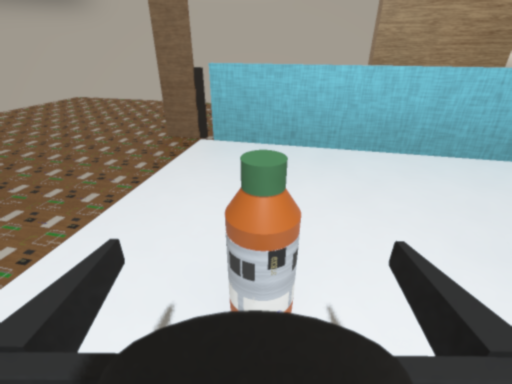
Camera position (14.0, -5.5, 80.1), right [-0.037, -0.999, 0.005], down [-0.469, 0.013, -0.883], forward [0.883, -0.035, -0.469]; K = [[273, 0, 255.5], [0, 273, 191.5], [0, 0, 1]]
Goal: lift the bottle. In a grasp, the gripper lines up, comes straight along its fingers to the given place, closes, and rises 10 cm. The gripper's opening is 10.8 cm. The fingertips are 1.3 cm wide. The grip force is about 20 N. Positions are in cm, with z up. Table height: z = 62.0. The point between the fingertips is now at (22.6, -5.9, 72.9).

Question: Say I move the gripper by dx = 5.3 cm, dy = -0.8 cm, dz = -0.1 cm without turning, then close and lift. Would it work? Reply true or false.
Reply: false

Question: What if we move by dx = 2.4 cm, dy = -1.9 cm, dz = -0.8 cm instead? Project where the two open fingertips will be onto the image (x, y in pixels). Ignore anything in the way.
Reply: (183, 229) and (402, 231)

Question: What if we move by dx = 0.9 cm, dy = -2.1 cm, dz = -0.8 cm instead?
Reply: (182, 249) and (424, 251)

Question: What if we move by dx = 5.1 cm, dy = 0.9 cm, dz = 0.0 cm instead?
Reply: (141, 190) and (332, 192)

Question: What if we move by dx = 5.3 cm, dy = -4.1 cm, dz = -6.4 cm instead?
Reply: (234, 271) and (391, 272)
